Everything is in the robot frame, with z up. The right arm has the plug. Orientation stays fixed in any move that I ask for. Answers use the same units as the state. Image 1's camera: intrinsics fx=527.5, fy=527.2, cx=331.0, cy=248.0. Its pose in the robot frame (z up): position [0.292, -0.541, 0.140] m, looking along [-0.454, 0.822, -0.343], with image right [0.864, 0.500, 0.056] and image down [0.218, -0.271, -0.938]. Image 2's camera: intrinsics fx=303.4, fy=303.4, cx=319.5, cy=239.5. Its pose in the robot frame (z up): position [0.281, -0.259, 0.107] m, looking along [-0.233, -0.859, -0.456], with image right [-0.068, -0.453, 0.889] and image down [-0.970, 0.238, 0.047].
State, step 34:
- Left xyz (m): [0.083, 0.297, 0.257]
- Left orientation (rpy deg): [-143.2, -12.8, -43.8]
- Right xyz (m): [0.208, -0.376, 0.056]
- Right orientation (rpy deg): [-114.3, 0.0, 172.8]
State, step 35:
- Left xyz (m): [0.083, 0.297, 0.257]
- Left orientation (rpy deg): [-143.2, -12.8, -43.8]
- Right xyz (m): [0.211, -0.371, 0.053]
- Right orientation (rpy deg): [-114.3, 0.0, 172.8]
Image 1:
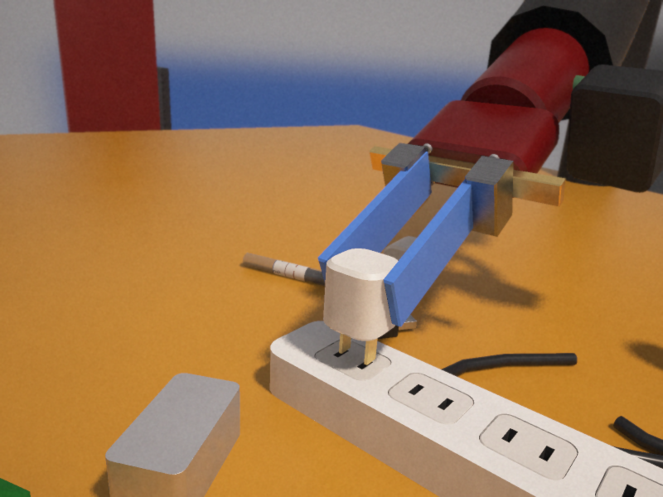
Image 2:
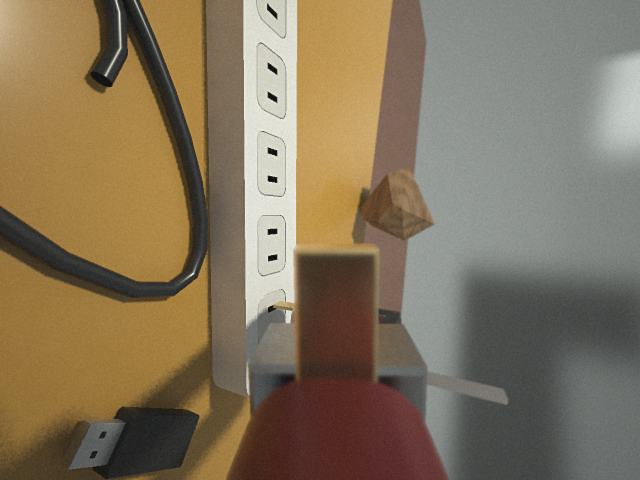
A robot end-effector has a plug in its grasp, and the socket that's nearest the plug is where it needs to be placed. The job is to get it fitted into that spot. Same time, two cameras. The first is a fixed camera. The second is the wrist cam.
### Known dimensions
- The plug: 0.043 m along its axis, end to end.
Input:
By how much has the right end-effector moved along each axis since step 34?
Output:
[0.003, 0.005, -0.003]
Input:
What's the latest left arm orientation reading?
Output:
[-143.2, -12.8, -43.8]
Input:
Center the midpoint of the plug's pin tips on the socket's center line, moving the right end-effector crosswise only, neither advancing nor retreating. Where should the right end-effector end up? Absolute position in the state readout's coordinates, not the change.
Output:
[0.209, -0.370, 0.053]
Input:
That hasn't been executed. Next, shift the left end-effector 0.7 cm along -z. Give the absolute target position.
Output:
[0.083, 0.297, 0.250]
